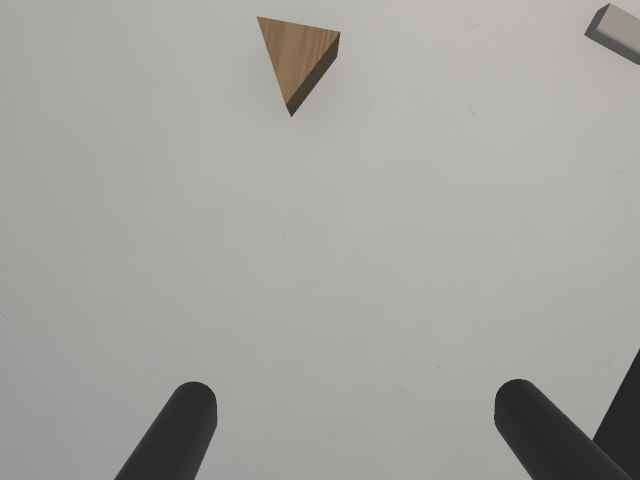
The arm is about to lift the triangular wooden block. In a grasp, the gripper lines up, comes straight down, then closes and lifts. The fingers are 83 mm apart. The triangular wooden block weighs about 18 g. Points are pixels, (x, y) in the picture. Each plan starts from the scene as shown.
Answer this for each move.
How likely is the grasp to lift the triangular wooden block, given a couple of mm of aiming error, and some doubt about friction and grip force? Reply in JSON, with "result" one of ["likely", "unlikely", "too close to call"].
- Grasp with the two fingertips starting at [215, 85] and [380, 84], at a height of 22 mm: {"result": "too close to call"}
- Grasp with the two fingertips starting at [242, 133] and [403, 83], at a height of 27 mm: {"result": "unlikely"}
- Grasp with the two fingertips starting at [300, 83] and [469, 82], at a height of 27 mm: {"result": "unlikely"}
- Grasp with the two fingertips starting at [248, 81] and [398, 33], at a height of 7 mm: {"result": "likely"}
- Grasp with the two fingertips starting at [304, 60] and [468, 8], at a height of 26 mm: {"result": "unlikely"}
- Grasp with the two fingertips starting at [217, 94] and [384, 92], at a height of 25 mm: {"result": "unlikely"}
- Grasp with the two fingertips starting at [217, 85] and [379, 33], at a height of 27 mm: {"result": "likely"}
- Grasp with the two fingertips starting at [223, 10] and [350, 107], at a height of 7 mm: {"result": "likely"}
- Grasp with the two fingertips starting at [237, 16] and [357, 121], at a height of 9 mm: {"result": "likely"}
